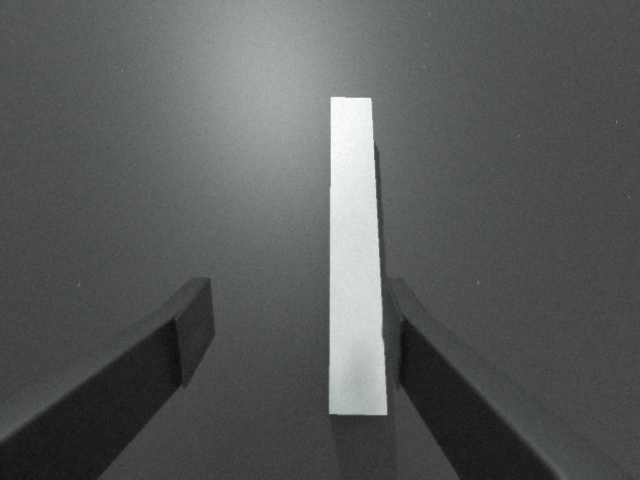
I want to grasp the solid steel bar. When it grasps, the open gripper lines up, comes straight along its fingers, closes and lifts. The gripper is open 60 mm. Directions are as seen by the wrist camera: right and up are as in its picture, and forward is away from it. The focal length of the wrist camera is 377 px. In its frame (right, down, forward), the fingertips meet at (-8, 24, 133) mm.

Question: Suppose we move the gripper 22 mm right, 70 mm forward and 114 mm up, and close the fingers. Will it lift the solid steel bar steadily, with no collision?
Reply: No
